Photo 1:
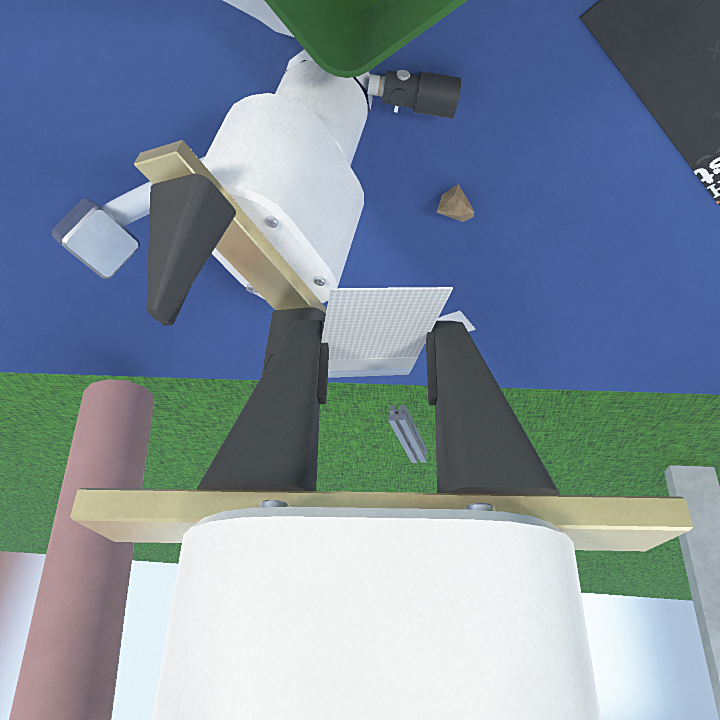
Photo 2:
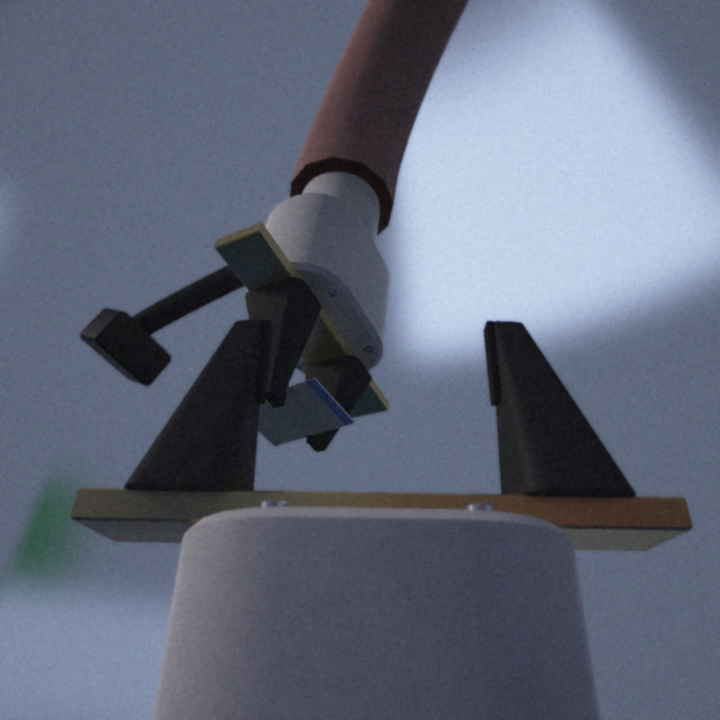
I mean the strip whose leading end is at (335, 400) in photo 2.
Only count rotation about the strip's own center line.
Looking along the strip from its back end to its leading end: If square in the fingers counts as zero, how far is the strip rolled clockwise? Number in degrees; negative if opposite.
-7
